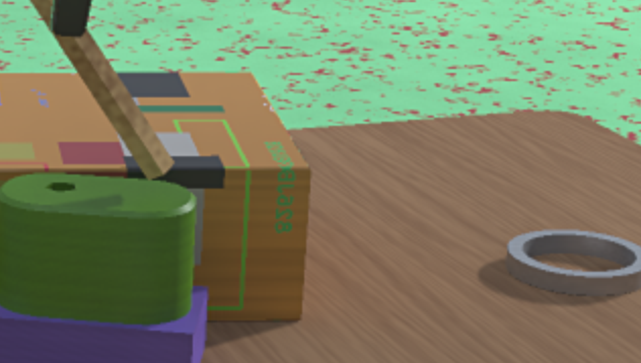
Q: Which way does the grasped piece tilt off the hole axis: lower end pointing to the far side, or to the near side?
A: Far side

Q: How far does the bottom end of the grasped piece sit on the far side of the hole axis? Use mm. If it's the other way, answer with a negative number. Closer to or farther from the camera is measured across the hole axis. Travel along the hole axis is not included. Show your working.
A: Lower end at (160, 170), hole at (61, 186)
Gap along the axis ≈ 5.1 mm
Pushed straight in, it lands at (159, 191)
Its miss has a component of 1.9 px to the near side
Scale that way ≈ 1.34 px/mm
Offset = 1.9 / 1.34 = 1.4 mm
Answer: -1.4

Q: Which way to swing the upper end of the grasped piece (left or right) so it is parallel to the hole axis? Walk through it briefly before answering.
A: Lower end at (160, 170)
30 mm back along its center line: (91, 64)
If it were straight, that would be at (165, 41)
The difference has a component of 73.7 px left
At about 4.49 px/mm, that's 73.7 / 4.49 = 16.4 mm
Its upper end leans asin(16.4 / 30) = 33° that way, so its lower end points right
Answer: Right

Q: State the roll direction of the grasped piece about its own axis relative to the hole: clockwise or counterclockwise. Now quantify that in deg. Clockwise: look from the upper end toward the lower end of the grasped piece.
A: Hard to tell from this view: probably between 2 degrees clockwise and 29 degrees counterclockwise. A closer look or another angle would help.
